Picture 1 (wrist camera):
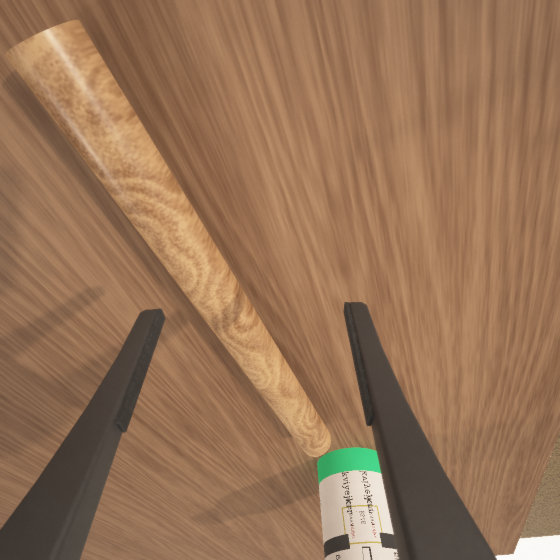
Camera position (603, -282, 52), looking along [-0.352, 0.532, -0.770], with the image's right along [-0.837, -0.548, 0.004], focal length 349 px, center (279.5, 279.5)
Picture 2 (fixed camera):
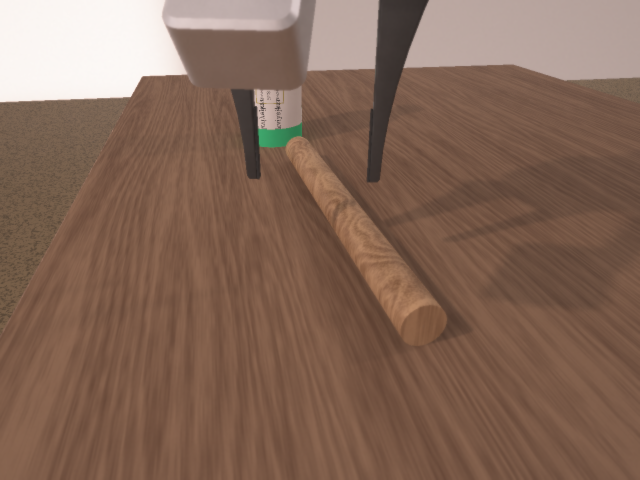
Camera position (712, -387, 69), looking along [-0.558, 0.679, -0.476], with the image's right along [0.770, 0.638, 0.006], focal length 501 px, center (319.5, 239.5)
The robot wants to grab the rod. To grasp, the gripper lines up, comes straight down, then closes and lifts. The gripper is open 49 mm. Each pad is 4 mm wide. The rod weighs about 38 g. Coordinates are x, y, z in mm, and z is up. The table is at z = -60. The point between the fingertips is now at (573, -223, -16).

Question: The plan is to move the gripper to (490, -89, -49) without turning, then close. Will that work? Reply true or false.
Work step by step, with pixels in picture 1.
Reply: Open fingertips: (222, 452) and (300, 450)
Their height above the table: 11 mm
Way in: clear.
Between the pads: nothing. They close 7 mm to the side of it.
Answer: false

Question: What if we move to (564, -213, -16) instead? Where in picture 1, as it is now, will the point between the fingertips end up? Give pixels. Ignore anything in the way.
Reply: (262, 340)

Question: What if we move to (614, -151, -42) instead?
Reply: (75, 331)

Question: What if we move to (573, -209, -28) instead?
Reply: (233, 308)

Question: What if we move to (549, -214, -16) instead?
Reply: (305, 356)

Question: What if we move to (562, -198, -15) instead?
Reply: (244, 371)

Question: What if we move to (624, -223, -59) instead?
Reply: (122, 150)

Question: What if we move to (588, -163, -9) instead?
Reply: (121, 412)
